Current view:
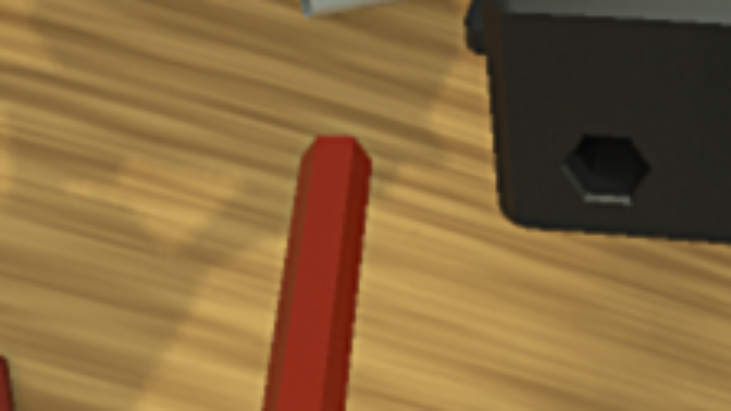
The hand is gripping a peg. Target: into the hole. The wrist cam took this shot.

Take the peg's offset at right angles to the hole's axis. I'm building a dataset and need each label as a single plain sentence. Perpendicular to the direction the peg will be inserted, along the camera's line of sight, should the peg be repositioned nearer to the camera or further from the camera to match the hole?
It should be repositioned nearer to the camera.
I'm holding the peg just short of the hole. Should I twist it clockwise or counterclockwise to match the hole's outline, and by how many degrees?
Counterclockwise, 7 degrees.
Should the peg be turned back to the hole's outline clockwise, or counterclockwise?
counterclockwise
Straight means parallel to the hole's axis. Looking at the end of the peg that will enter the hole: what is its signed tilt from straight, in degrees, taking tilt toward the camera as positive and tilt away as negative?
2°
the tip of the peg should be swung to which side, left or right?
right
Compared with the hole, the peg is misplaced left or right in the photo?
Left
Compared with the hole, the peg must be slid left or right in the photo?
Right
